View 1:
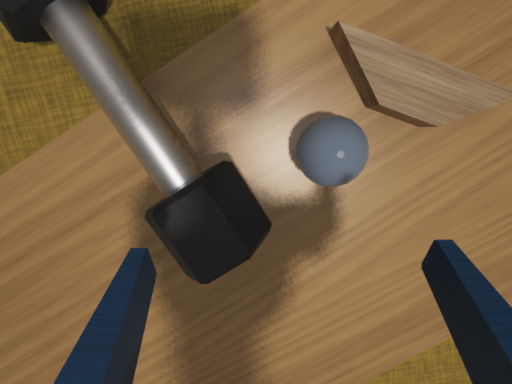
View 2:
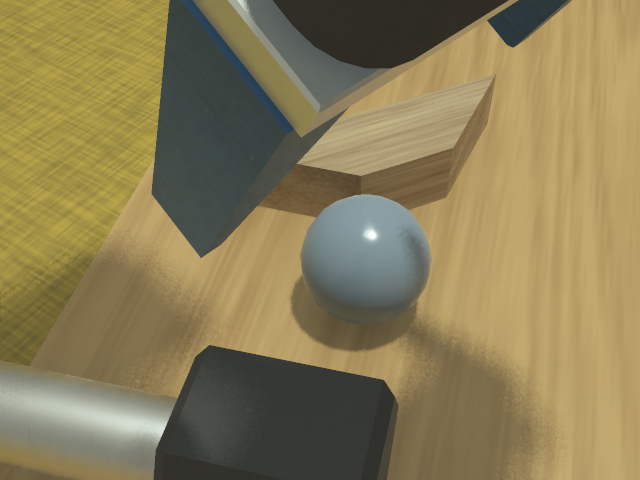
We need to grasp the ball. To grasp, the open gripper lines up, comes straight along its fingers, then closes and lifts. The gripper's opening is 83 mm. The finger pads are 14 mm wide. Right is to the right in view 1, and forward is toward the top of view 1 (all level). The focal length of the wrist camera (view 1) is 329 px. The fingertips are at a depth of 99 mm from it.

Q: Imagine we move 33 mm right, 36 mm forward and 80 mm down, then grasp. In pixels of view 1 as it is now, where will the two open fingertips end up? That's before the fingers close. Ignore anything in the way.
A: (257, 133) and (417, 129)

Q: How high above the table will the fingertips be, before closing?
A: 25 mm

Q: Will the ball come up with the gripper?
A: Yes.
